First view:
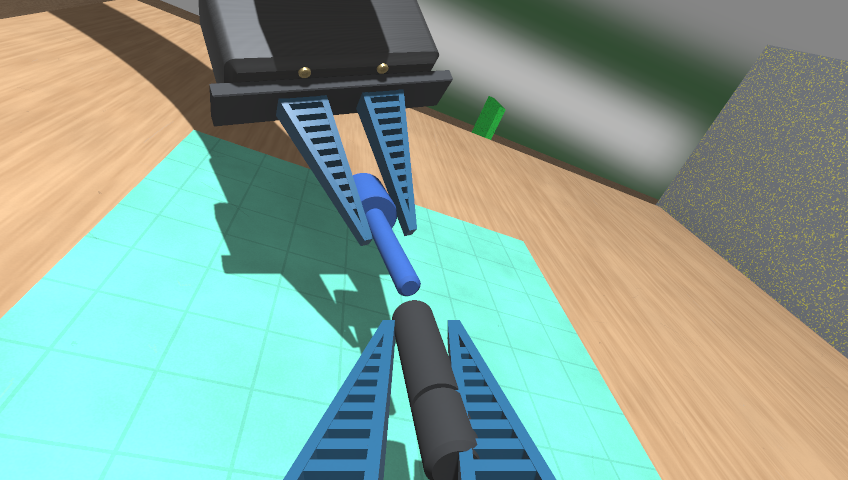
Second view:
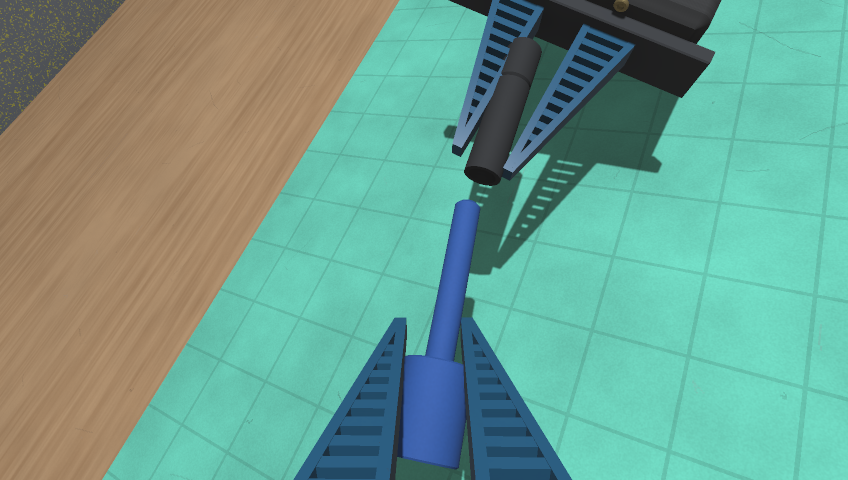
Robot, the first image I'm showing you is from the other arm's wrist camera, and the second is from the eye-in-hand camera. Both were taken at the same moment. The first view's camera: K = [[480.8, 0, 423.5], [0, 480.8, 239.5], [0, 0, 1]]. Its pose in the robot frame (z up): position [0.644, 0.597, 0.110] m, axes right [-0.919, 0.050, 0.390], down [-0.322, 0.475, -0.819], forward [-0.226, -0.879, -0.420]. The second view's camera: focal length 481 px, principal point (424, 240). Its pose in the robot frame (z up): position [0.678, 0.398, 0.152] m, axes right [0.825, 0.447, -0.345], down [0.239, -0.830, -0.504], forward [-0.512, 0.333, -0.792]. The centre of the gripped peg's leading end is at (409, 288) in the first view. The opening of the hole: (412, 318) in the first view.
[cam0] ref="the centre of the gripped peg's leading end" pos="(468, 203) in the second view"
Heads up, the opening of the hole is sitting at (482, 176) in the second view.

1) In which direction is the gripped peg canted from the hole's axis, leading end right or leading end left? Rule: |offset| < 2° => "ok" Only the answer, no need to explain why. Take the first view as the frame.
Right
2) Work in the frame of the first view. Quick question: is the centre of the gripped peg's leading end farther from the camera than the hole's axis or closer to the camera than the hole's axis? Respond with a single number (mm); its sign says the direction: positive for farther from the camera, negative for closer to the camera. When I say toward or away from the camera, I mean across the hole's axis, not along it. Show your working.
The first view: leading end at (409, 288), hole at (412, 318)
The second view: leading end at (468, 203), hole at (482, 176)
Let g be the gap along the axis, d the offset away from the first view's camera, and s the offset to the right in the first view
s ≈ 1.9 mm
In the first view it looks 9.5 mm out along the axis: 0.57 g - 0.82 d + 0.01 s = 9.5
In the second view it looks 9.8 mm out along the axis: 0.9 g + 0.43 d - 0.08 s = 9.8
Solving: g = 12.4 mm, d = -2.9 mm
Answer: -2.9
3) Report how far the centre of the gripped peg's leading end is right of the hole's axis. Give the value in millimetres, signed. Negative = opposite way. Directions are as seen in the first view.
1.9
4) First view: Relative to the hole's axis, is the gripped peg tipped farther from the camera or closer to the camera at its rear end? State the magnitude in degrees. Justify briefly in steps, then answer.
Leading end at (409, 288)
50 mm back along its center line: (375, 219)
If it were straight, that would be at (391, 229)
The difference has a component of 14.3 px closer to the camera
At about 2.21 px/mm, that's 14.3 / 2.21 = 6.5 mm
Its rear end leans asin(6.5 / 50) = 7° that way, so its leading end points farther from the camera
Answer: Closer, 7°
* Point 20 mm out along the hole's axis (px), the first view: (403, 286)
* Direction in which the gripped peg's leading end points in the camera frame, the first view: [0.31, 0.48, -0.82]
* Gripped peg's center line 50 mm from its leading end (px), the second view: (439, 356)
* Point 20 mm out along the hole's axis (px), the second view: (464, 229)
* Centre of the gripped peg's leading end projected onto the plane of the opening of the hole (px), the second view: (479, 170)
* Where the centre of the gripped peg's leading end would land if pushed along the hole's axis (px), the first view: (416, 308)
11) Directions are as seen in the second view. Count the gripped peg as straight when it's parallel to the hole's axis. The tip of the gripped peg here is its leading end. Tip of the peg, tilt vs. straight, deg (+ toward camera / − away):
-6°
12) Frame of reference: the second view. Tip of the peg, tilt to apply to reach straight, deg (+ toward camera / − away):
6°
